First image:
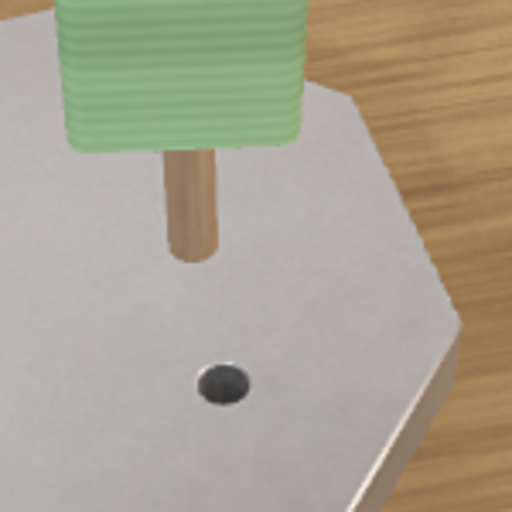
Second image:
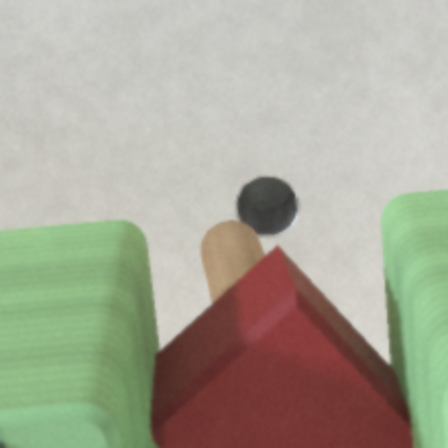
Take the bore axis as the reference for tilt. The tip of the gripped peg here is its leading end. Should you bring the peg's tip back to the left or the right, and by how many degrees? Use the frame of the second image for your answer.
The right, 4°
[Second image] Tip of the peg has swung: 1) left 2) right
1
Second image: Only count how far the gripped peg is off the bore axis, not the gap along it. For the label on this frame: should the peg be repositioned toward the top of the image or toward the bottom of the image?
Bottom
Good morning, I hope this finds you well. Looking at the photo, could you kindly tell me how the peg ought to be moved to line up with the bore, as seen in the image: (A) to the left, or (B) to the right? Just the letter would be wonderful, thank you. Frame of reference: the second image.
B
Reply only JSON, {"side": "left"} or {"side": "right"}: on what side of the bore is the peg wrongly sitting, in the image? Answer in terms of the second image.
{"side": "left"}
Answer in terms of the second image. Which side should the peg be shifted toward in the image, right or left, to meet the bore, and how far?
Right, 3.1 mm
